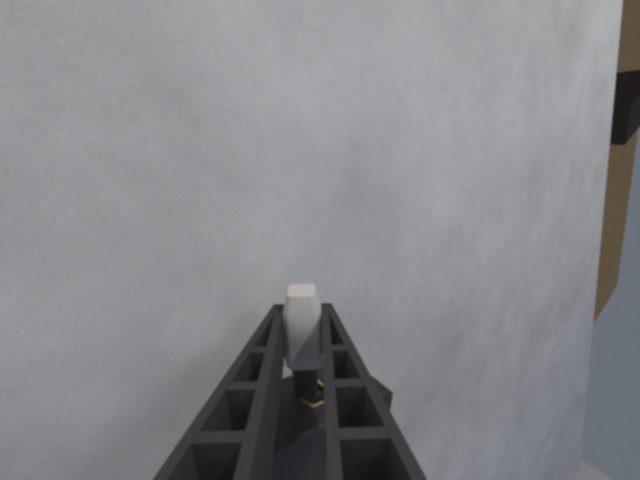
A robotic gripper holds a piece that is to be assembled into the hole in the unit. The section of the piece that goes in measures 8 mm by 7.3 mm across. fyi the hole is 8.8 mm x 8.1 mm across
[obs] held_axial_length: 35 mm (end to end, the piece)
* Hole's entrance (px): (313, 393)
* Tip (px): (305, 389)
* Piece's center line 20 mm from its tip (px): (303, 336)
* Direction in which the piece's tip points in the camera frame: [0.02, 0.95, 0.32]
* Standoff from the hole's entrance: 0.7 mm
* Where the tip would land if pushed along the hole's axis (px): (305, 391)

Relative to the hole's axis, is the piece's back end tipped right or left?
Left

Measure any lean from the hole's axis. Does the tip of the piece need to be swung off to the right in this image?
No.

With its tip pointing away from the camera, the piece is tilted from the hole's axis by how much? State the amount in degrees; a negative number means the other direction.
6

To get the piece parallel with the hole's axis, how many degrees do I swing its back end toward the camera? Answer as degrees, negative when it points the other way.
-6

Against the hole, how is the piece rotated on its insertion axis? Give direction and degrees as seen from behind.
Clockwise 35°

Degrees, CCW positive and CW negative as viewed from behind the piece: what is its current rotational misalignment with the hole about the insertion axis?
-35°
